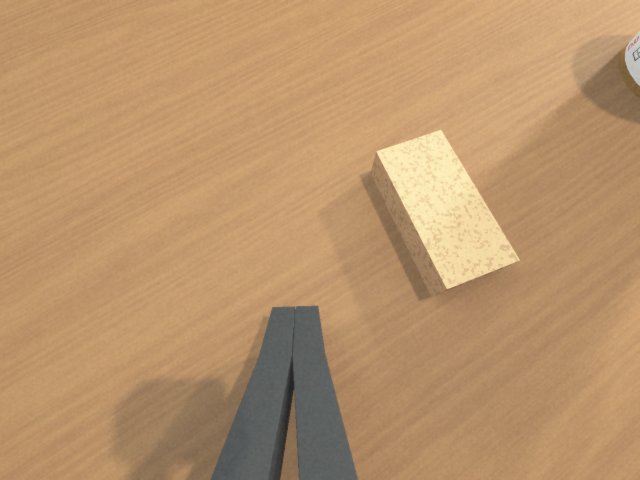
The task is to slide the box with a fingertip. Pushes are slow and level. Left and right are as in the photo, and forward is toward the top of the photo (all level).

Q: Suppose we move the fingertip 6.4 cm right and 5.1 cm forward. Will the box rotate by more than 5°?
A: No.

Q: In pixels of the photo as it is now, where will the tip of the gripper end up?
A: (429, 212)

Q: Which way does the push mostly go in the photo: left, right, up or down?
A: right

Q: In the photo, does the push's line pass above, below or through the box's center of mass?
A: Through it
